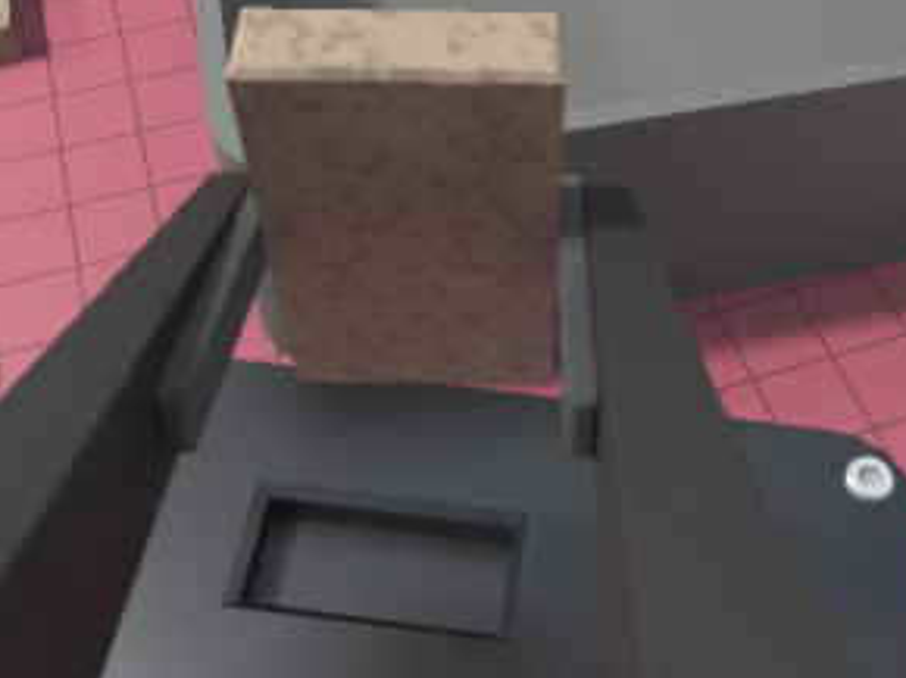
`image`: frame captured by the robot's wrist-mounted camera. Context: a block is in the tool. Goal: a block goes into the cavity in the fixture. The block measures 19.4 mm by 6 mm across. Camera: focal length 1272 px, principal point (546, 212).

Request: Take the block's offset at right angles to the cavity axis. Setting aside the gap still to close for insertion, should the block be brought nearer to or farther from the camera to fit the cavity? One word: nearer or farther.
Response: nearer
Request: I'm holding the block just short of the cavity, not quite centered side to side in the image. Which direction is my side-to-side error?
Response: Rightward.
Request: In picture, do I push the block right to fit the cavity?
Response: No
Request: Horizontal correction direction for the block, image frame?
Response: left
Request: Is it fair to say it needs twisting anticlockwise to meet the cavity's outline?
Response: No
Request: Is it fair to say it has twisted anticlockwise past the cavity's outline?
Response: Yes
